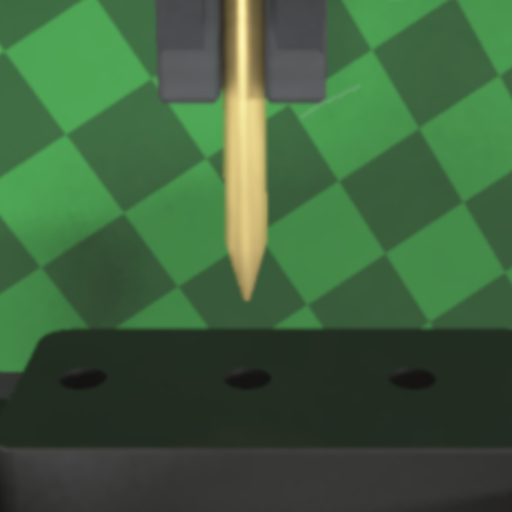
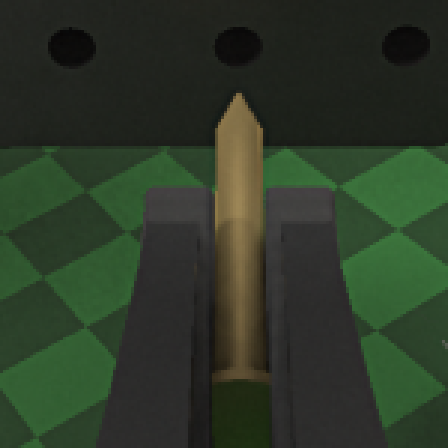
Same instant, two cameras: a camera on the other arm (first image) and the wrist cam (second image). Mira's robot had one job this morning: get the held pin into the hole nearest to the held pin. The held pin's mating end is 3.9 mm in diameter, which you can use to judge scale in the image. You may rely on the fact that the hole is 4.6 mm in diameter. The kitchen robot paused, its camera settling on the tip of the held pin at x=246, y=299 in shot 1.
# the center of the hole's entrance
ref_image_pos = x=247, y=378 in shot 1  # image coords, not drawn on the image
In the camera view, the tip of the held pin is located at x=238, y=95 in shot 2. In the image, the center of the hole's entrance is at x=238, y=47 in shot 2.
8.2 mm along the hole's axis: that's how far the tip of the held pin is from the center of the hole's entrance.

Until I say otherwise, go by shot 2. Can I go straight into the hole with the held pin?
Yes. It's lined up and straight, so slide it straight in.
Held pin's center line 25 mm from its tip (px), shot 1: x=243, y=37
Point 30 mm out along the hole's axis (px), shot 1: x=244, y=72
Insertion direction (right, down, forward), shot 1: [0.00, 0.96, 0.26]
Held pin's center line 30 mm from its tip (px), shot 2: x=240, y=327
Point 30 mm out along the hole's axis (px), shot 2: x=239, y=254
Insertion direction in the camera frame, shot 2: [0.03, -0.47, 0.88]
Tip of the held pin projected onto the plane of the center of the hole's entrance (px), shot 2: x=238, y=47
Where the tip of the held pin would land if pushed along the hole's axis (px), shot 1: x=247, y=378
